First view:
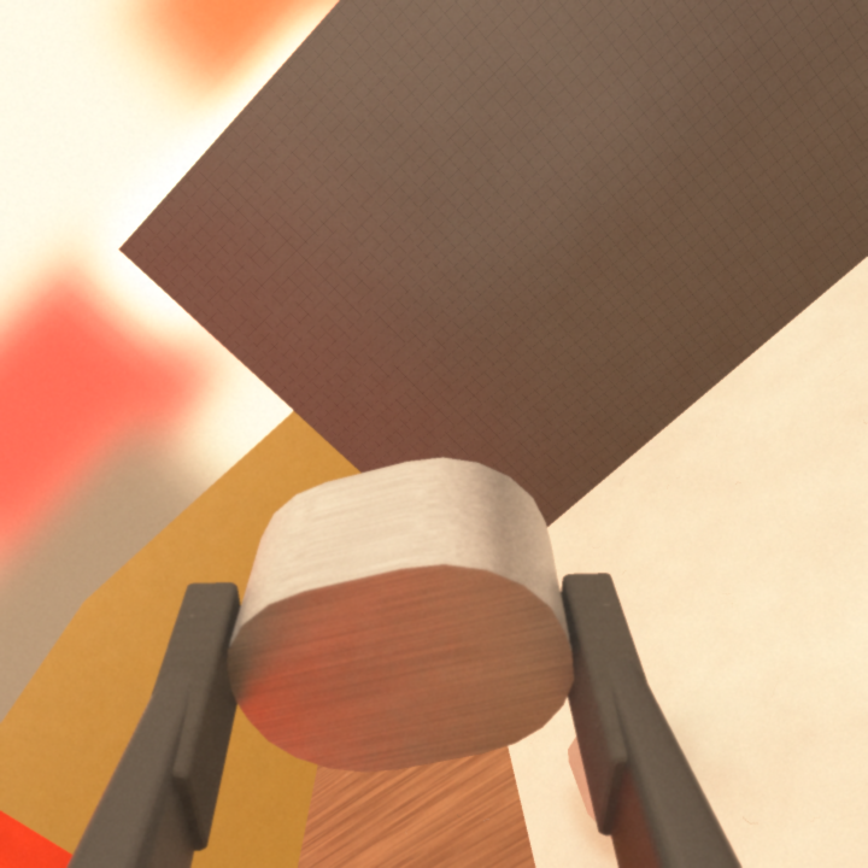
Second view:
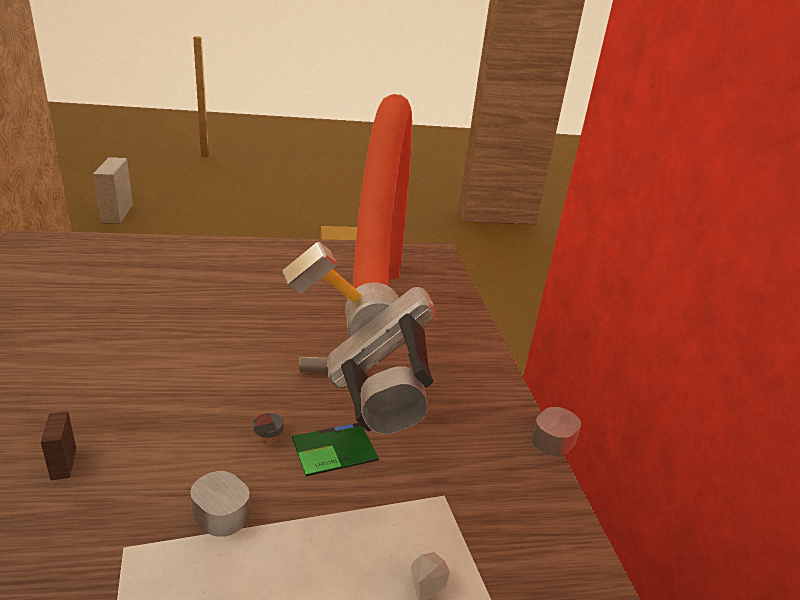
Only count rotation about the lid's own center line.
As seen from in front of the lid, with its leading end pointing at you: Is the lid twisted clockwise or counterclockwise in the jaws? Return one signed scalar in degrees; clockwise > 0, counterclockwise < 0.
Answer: 17
